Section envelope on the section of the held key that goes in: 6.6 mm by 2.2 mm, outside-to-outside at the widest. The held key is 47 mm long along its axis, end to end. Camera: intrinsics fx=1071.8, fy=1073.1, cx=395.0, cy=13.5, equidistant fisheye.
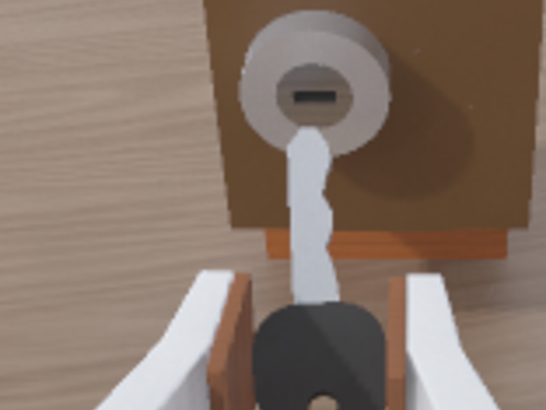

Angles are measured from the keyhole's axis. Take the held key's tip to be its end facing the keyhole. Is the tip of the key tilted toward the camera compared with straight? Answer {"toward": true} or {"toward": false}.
{"toward": true}
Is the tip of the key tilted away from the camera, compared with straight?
No
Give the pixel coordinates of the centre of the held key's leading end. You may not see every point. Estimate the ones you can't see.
(308,130)
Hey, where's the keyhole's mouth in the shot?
(314,96)
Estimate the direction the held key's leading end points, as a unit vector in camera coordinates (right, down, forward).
[-0.08, -0.83, 0.55]
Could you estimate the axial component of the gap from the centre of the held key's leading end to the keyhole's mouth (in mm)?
9.9 mm
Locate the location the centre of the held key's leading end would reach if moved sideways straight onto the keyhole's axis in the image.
(309,131)
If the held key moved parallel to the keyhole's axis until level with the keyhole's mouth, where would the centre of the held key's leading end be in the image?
(313,96)
